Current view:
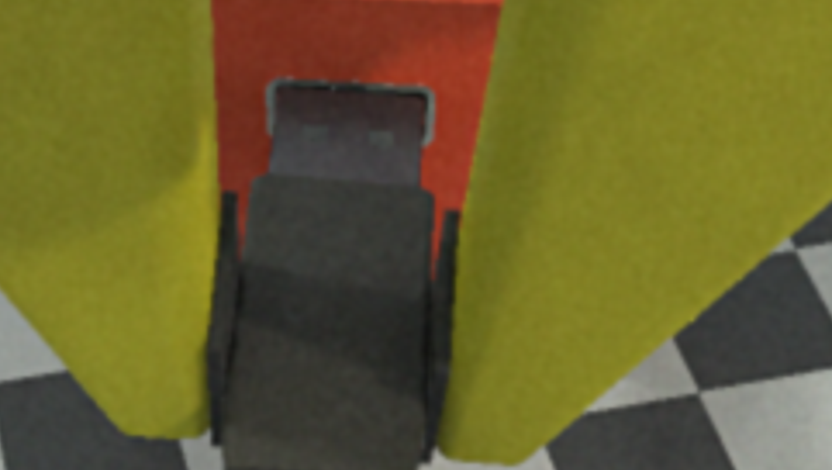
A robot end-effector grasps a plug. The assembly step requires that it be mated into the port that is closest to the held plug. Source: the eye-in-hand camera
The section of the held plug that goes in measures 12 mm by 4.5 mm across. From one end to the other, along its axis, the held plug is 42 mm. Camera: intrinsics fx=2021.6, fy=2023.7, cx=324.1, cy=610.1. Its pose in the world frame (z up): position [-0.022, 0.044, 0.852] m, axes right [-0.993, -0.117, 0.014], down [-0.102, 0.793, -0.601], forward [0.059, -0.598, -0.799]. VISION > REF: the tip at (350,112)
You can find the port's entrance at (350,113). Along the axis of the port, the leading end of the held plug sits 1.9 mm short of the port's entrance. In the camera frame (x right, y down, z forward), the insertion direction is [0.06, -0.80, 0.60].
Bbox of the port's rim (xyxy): [274, 83, 428, 141]
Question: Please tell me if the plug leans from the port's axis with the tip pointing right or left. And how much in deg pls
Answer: 0°
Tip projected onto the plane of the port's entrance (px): (351,97)
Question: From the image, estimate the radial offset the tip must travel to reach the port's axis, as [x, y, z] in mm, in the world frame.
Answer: [0.0, 0.0, -1.7]
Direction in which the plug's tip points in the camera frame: [0.06, -0.80, 0.60]
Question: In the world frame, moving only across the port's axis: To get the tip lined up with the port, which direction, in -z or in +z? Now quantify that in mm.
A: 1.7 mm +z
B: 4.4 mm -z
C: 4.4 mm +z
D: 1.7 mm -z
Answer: D
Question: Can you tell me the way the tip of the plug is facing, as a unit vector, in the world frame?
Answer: [0.05, -1.00, 0.00]
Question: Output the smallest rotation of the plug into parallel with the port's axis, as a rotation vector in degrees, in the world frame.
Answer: [0, 0, 0]
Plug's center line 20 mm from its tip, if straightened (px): (335,283)
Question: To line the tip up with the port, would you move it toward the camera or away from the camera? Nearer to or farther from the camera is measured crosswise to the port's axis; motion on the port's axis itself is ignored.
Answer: Away
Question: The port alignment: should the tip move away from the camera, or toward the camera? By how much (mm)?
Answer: 1.7 mm away
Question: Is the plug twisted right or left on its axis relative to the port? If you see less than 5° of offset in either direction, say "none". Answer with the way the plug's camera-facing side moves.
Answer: none
